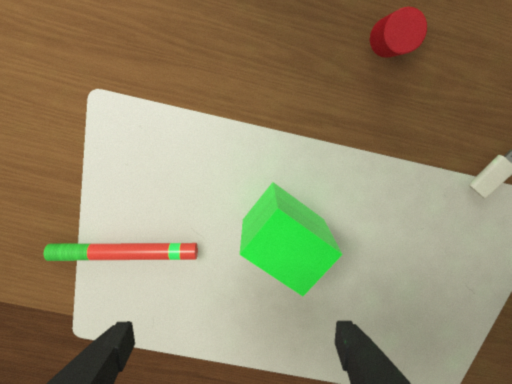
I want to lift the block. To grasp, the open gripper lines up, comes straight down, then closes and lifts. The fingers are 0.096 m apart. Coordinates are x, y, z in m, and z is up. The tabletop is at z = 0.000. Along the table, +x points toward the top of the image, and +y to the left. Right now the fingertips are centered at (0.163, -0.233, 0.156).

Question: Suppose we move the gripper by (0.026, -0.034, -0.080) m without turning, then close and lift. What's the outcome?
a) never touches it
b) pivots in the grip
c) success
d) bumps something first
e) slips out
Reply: a
